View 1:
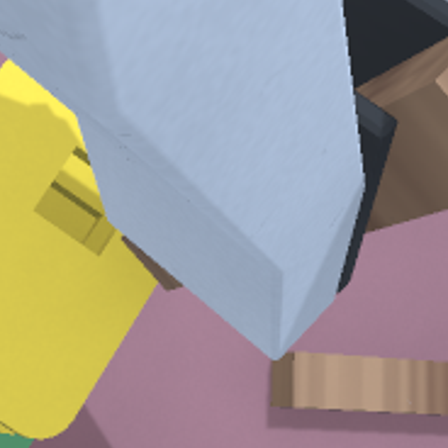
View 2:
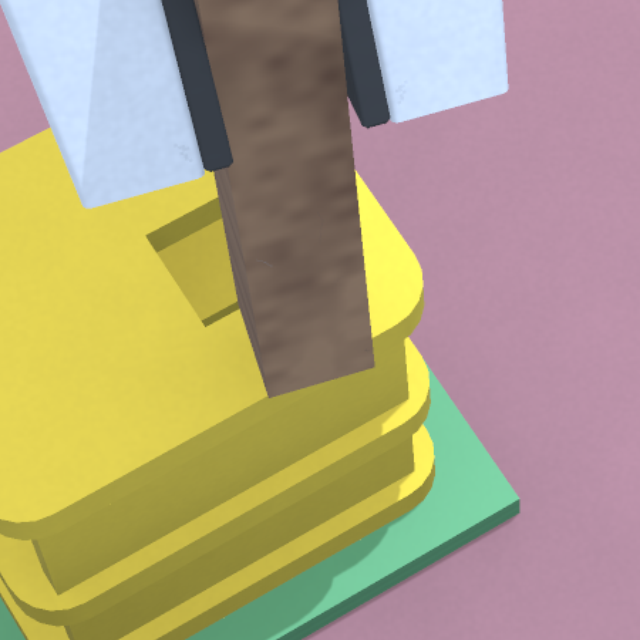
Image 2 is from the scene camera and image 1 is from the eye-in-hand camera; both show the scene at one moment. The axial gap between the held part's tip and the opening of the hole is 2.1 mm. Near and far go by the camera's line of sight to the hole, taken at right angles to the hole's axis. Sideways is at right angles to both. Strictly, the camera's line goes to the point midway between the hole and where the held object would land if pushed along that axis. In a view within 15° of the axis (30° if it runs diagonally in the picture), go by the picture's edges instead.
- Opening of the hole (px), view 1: (88, 201)
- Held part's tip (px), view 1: (167, 241)
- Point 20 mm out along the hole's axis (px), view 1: (127, 173)
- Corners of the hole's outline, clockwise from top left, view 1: (76, 146), (141, 192), (99, 256), (32, 210)
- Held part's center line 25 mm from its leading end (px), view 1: (233, 213)
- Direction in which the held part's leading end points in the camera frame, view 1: [-0.34, 0.20, 0.92]
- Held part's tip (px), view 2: (306, 336)
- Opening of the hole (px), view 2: (228, 252)
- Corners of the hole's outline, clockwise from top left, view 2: (145, 235), (251, 179), (312, 269), (205, 327)
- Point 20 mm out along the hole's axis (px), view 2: (208, 141)
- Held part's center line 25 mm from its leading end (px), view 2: (286, 199)
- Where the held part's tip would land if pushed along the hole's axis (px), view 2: (307, 346)
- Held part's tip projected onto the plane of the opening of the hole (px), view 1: (163, 243)
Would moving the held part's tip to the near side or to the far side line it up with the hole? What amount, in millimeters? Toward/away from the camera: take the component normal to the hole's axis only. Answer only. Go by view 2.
11 mm to the far side
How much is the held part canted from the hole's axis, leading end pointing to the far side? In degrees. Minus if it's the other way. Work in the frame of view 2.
0
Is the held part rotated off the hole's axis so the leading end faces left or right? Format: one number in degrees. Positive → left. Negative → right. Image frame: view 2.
0
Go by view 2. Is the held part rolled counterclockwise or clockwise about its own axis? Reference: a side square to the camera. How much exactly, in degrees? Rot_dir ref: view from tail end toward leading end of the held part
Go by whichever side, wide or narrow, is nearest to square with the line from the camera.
9° counterclockwise
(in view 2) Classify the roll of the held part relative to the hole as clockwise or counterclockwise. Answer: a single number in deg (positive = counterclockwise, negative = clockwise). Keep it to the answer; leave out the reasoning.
-14
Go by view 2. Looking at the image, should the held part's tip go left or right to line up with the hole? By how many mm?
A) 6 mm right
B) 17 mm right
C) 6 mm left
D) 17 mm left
C
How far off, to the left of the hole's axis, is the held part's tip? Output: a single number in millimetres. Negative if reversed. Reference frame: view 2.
-6
